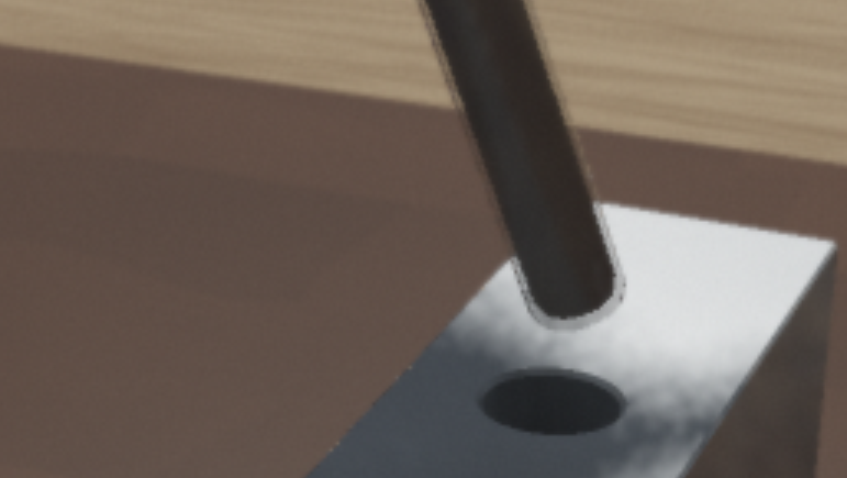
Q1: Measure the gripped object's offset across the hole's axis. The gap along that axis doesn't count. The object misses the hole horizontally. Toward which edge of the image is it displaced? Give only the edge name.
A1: right

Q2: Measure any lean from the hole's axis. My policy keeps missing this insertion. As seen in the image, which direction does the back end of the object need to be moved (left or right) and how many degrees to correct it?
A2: Right, 18.7 degrees

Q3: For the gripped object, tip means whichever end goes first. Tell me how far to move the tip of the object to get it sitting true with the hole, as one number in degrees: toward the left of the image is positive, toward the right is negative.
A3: 18.7°

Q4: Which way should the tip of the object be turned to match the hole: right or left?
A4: Left

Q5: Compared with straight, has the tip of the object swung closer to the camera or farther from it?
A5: farther

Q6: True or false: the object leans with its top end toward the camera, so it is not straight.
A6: True
